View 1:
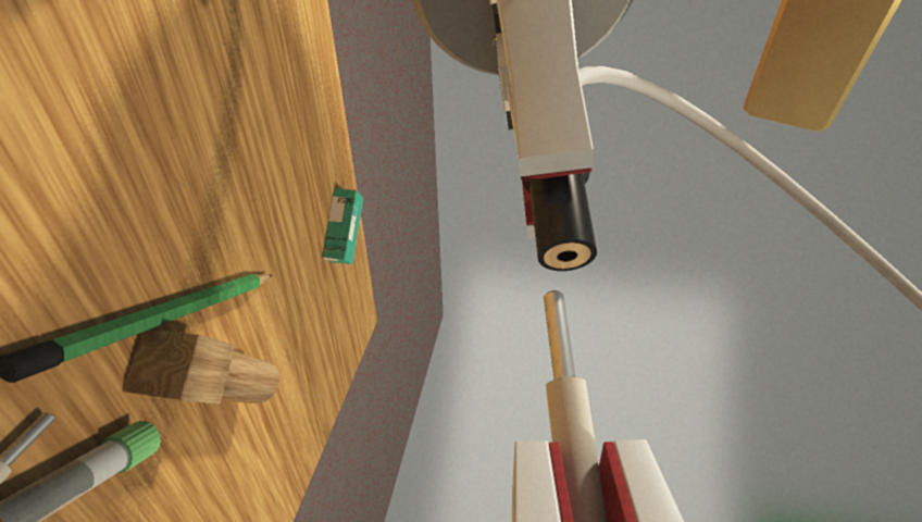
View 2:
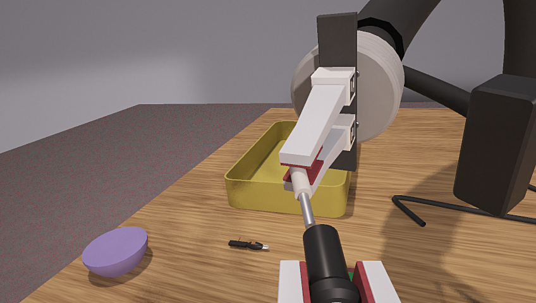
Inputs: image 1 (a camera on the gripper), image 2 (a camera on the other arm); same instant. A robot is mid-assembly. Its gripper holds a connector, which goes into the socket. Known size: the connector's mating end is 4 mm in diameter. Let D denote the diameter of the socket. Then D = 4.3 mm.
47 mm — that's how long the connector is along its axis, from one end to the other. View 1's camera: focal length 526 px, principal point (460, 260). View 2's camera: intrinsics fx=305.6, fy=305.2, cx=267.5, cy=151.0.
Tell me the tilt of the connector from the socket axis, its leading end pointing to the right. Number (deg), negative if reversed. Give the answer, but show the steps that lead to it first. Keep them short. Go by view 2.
Leading end at (311, 228)
30 mm back along its center line: (299, 177)
If it were straight, that would be at (302, 177)
The difference has a component of 3.3 px to the left
At about 2.29 px/mm, that's 3.3 / 2.29 = 1.4 mm
Its back end leans asin(1.4 / 30) = 3° that way, so its leading end points to the right
Answer: +3

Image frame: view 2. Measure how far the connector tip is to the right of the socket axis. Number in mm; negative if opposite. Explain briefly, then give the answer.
Leading end at (311, 228), socket at (320, 236)
Gap along the axis ≈ 7.1 mm
Pushed straight in, it lands at (313, 244)
Its miss has a component of 7.9 px to the left
Scale that way ≈ 3.03 px/mm
Offset = 7.9 / 3.03 = 2.6 mm
Answer: -2.6

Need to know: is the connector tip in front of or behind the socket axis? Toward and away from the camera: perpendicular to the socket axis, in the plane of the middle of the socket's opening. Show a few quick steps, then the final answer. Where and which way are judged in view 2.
View 2: leading end at (311, 228), socket at (320, 236)
View 1: leading end at (553, 293), socket at (567, 256)
Let g be the gap along the axis, d the offset away from view 2's camera, and s the offset to the right in view 2
s ≈ -2.6 mm
In view 2 it looks 3.3 mm out along the axis: 0.75 g - 0.66 d - 0.01 s = 3.3
In view 1 it looks -3.7 mm across the axis (right is positive): -0.96 d + 0.28 s = -3.7
Solving: g = 7.1 mm, d = 3.1 mm
Answer: behind

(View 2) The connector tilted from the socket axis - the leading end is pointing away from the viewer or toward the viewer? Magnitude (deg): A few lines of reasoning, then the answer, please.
Leading end at (311, 228)
30 mm back along its center line: (299, 177)
If it were straight, that would be at (302, 177)
The difference has a component of 1.3 px toward the viewer
At about 1.82 px/mm, that's 1.3 / 1.82 = 0.7 mm
Its back end leans asin(0.7 / 30) = 1° that way, so its leading end points away from the viewer
Answer: away, 1°

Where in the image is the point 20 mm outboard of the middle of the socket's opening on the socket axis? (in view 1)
(580, 349)

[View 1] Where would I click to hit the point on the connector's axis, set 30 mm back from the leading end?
(574, 453)

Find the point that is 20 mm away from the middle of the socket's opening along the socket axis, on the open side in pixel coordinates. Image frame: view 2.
(312, 197)

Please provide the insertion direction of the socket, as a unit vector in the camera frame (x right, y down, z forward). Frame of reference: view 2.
[0.00, 0.53, -0.85]

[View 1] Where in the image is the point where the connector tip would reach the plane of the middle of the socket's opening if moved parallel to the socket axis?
(549, 262)

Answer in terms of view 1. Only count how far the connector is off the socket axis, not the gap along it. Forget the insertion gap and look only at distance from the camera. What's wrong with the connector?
Too far from the camera.
